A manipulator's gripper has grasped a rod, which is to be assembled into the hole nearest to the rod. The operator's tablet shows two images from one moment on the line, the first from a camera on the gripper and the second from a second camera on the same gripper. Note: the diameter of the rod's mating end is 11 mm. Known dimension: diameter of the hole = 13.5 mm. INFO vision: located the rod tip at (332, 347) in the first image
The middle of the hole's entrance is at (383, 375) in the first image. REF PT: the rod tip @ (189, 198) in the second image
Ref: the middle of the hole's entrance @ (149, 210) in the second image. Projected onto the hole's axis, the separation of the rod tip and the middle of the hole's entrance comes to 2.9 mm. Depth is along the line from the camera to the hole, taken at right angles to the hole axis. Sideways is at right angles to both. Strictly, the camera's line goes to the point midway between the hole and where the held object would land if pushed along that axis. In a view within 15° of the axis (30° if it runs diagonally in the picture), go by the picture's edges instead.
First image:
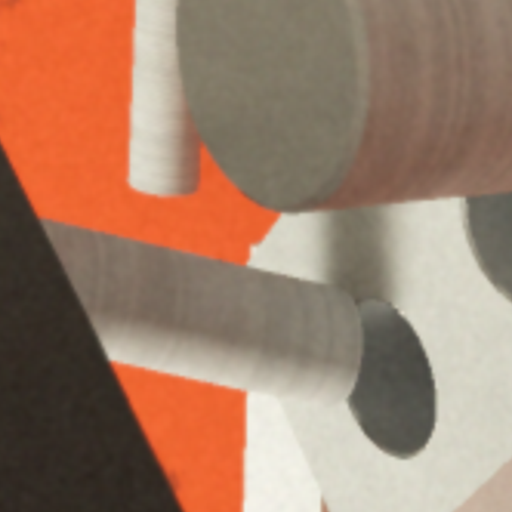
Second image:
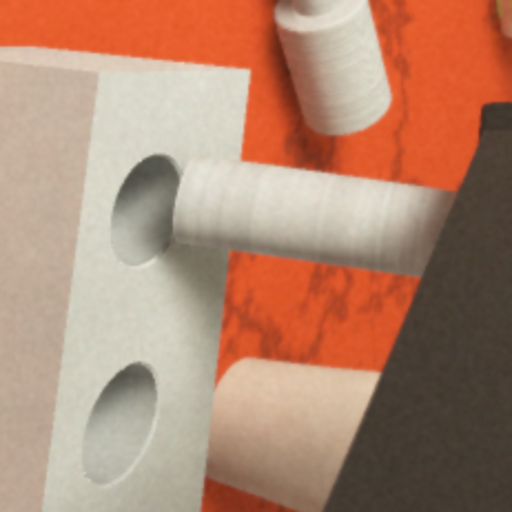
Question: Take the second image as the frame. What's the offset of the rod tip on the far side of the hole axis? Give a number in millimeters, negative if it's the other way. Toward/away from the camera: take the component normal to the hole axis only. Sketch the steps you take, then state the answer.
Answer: The second image: leading end at (189, 198), hole at (149, 210)
The first image: leading end at (332, 347), hole at (383, 375)
Let g be the gap along the axis, d the offset away from the second image's camera, and s the offset downward in the second image
s ≈ -2.2 mm
In the second image it looks 4.4 mm out along the axis: 0.8 g + 0.6 d + 0.01 s = 4.4
In the first image it looks -3.1 mm across the axis (down is positive): -0.98 d - 0.18 s = -3.1
Solving: g = 2.9 mm, d = 3.6 mm
Answer: 3.6

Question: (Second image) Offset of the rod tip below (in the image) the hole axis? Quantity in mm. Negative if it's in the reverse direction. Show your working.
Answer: Leading end at (189, 198), hole at (149, 210)
Gap along the axis ≈ 2.9 mm
Pushed straight in, it lands at (170, 195)
Its miss has a component of 18.5 px up in the image
Scale that way ≈ 8.26 px/mm
Offset = 18.5 / 8.26 = 2.2 mm
Answer: -2.2

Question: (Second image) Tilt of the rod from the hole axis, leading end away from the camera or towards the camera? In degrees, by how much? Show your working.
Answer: If it were straight, the rod would be seen about 55° from end-on
It's seen about 74° from end-on
Its tail end leans 74 - 55 = 19° away from the camera, so its leading end points towards the camera
Answer: 19° towards

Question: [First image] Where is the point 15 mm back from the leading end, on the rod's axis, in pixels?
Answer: (187, 313)

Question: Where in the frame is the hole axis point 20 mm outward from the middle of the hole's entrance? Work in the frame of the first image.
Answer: (200, 403)

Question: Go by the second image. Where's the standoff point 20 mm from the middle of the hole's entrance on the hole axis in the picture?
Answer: (286, 233)

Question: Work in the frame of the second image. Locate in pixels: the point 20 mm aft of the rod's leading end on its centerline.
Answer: (341, 220)

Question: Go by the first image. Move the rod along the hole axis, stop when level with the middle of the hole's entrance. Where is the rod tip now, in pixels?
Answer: (356, 343)

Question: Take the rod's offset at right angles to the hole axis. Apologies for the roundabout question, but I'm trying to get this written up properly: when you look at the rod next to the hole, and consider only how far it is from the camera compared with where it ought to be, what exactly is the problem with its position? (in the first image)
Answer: It's too far from the camera

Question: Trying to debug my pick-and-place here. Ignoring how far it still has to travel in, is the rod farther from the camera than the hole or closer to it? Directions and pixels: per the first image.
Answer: Farther

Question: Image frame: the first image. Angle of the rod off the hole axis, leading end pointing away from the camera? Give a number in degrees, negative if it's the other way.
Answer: -5

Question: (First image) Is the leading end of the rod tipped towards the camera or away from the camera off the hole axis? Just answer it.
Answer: Towards
